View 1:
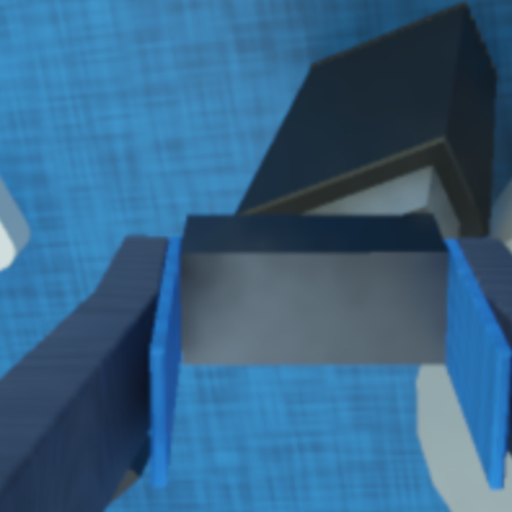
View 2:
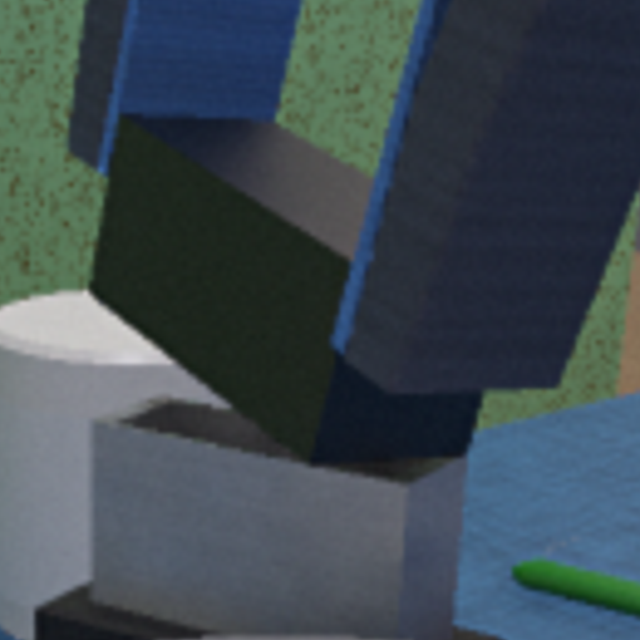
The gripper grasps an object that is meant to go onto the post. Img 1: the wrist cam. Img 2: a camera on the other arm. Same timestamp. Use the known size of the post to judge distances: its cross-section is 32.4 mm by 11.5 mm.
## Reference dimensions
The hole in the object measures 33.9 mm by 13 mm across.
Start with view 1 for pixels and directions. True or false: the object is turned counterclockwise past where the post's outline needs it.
False

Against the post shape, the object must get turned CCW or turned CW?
CCW

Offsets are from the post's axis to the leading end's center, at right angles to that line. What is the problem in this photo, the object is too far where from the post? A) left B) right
A

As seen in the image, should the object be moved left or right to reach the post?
Right

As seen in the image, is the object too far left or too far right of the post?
Too far left

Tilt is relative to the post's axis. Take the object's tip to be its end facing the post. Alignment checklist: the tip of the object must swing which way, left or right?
right

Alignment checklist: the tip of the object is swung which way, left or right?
left

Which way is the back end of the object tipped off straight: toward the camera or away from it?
The back end is tipped toward the camera.

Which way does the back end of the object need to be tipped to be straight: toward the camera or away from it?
The back end needs to be tipped away from the camera.

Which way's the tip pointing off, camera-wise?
Away from the camera.

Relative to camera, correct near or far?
Far

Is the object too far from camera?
No
